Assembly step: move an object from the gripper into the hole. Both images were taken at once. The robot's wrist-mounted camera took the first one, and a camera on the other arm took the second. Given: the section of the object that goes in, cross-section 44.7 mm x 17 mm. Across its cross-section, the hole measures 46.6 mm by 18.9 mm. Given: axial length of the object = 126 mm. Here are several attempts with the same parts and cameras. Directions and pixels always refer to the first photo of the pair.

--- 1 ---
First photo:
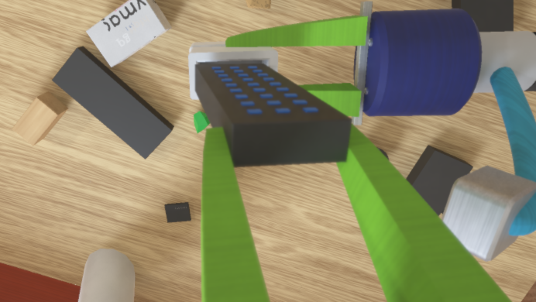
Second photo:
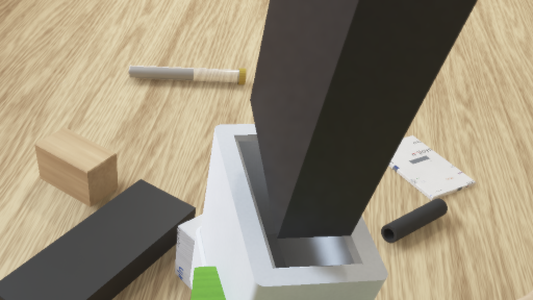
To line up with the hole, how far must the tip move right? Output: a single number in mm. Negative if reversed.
3.1

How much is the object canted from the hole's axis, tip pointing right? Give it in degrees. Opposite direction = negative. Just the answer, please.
-8
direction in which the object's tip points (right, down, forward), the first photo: [-0.14, -0.35, 0.93]
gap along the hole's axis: 6.7 mm

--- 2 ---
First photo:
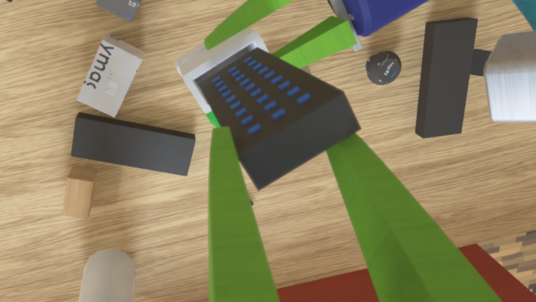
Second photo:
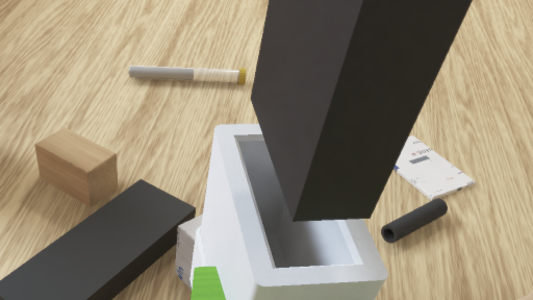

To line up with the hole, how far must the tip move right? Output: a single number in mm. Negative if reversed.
0.0

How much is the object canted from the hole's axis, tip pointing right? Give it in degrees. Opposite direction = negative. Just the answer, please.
0
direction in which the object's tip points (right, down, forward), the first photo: [-0.14, -0.35, 0.93]
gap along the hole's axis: 12.0 mm

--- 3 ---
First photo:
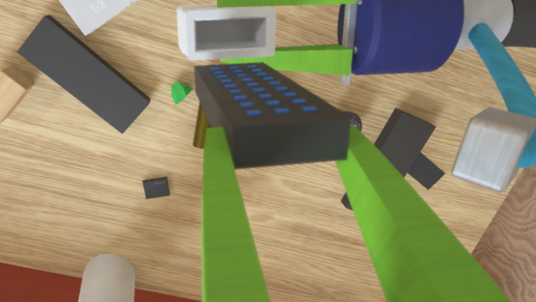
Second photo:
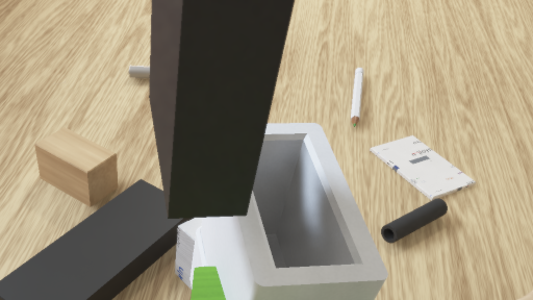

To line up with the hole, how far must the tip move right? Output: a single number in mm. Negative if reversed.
3.3

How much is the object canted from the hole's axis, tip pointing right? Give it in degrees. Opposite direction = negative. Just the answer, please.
0
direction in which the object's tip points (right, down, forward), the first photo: [-0.14, -0.35, 0.93]
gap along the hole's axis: 10.2 mm
